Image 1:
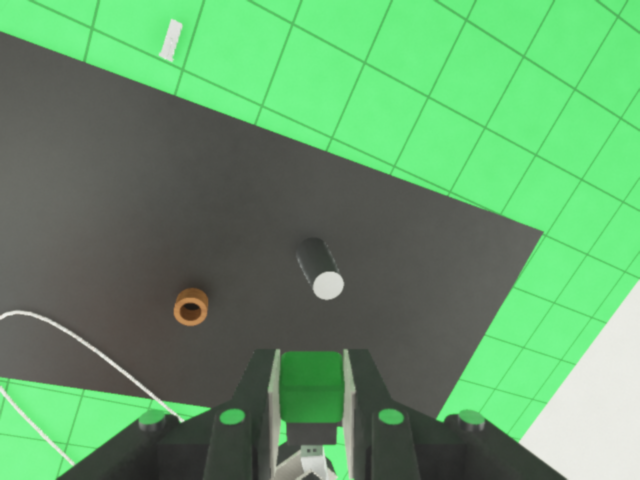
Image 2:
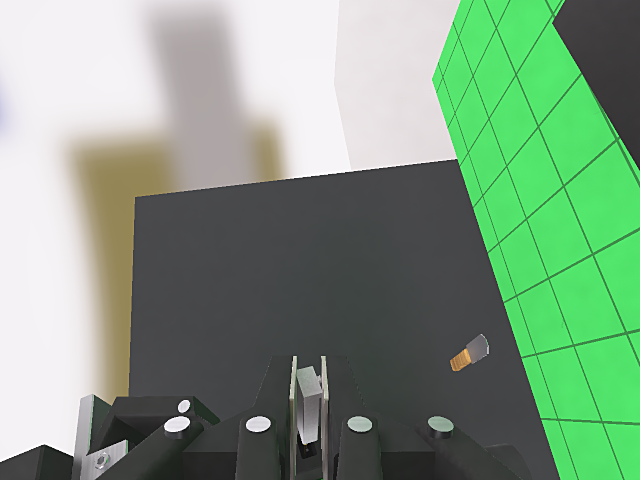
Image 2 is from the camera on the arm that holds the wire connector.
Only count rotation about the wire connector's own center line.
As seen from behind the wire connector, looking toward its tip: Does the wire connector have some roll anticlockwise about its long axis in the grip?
yes
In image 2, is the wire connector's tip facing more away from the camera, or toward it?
away
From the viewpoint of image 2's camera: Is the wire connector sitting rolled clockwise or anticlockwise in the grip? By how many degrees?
17 deg anticlockwise
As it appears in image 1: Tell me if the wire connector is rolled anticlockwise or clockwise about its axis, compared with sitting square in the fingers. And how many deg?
17 deg clockwise
